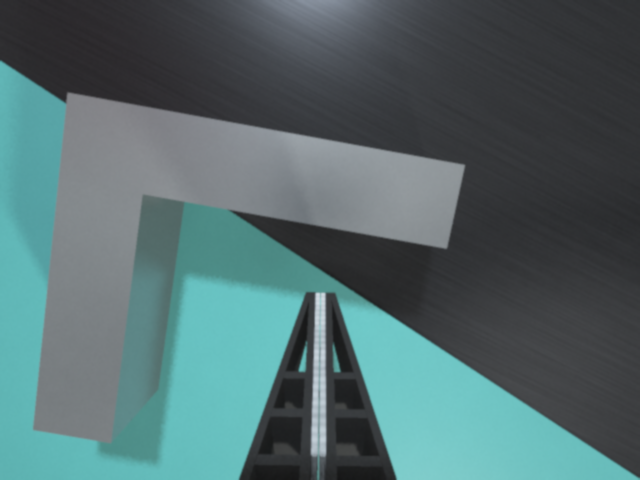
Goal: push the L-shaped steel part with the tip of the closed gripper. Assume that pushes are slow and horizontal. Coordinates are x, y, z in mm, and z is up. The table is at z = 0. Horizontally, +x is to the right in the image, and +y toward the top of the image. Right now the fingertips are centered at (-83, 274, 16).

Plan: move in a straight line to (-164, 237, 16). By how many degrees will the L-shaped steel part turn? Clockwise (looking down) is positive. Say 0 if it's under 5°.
15
